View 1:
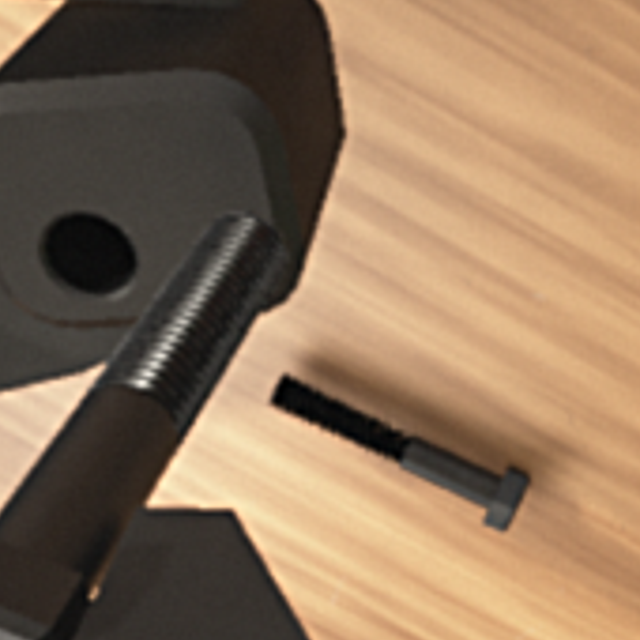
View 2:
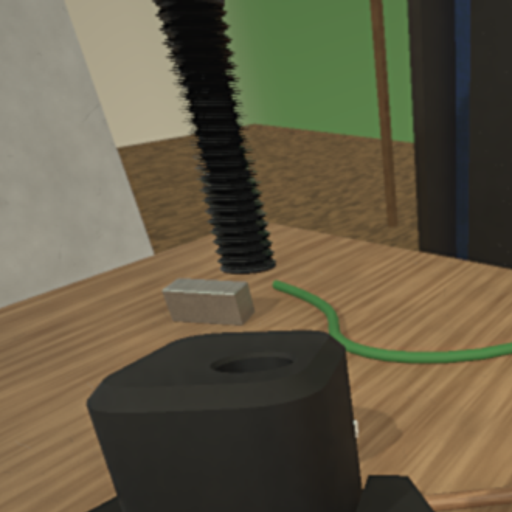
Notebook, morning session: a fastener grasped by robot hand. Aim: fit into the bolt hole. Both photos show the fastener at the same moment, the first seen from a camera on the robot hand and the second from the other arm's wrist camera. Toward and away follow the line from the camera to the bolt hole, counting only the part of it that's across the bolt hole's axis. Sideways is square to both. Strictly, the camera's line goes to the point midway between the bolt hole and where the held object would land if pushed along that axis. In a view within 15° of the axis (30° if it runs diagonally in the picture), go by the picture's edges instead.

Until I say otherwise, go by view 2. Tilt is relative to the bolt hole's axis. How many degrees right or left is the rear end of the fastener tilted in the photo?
2° left.
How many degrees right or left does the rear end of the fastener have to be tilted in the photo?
2° right.
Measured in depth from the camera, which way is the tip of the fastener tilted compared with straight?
Away from the camera
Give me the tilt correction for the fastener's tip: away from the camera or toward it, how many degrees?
Toward the camera, 6°
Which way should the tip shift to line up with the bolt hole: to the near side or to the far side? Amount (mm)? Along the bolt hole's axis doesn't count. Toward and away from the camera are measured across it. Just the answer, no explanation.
19 mm to the near side
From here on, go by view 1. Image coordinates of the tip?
[247, 248]
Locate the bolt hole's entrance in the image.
[89, 257]
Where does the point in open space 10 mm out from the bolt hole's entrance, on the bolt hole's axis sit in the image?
[59, 306]
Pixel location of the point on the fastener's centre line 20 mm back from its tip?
[172, 362]
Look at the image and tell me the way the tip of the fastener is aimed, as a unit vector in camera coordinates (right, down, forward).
[0.13, -0.59, 0.80]
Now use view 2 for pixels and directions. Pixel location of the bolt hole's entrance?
[254, 361]
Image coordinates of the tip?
[249, 268]
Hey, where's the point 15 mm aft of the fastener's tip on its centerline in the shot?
[222, 148]
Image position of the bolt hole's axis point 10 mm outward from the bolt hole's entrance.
[237, 274]
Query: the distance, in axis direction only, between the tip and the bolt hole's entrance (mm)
9
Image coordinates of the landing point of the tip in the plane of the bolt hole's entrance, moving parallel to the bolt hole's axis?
[260, 331]
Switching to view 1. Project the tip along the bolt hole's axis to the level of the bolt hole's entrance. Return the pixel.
[264, 206]
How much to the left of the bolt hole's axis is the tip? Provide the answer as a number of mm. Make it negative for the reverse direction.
-12
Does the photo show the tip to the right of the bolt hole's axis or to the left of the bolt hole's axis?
Right
